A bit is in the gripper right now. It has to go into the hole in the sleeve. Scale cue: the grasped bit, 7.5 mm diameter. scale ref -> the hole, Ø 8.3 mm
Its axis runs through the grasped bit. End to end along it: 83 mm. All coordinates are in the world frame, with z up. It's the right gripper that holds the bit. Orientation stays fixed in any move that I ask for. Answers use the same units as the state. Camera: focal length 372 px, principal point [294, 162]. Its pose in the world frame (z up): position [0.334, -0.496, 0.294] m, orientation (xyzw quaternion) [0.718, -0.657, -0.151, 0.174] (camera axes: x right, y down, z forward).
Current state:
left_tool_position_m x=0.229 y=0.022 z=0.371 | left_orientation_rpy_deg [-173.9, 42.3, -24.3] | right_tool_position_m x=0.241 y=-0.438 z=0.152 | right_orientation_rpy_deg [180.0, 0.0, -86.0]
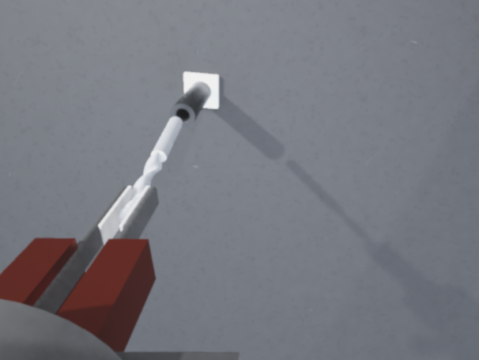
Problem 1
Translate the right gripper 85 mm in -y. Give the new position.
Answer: x=0.241 y=-0.523 z=0.152
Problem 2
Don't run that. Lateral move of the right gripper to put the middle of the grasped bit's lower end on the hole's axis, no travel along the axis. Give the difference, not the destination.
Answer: x=-0.001 y=0.000 z=0.000
